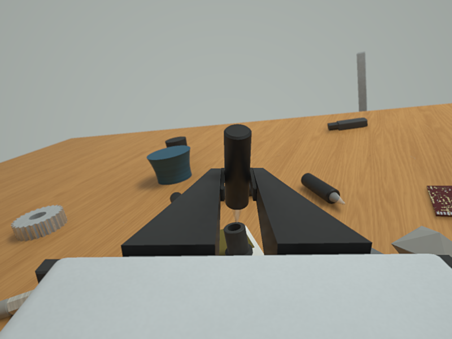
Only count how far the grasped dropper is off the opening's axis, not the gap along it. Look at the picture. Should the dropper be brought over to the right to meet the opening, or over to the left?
left
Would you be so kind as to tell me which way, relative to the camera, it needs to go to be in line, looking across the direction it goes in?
Away from the camera
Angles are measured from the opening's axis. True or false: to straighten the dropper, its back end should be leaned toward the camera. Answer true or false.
false
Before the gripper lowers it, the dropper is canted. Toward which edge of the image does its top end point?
Right
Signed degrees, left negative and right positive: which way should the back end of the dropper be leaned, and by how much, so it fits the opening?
-7°
